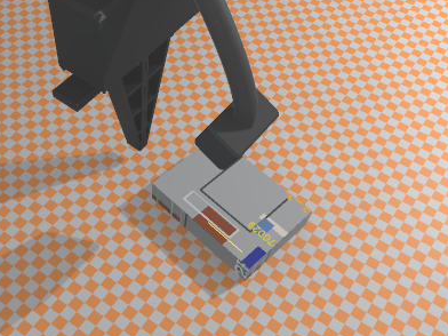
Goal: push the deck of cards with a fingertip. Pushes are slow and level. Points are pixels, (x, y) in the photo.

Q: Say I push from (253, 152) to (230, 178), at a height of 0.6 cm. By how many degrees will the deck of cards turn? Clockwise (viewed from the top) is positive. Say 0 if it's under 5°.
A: -11
